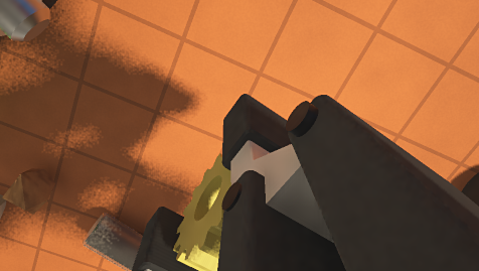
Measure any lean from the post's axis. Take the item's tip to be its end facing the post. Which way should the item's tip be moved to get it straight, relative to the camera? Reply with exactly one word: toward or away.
toward

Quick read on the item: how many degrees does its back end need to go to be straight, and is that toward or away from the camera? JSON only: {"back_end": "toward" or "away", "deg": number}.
{"back_end": "away", "deg": 5}

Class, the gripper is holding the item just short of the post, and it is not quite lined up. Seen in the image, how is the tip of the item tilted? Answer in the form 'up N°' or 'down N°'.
down 15°

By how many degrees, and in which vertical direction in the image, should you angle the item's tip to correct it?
15° up

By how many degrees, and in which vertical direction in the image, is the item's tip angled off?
15° down
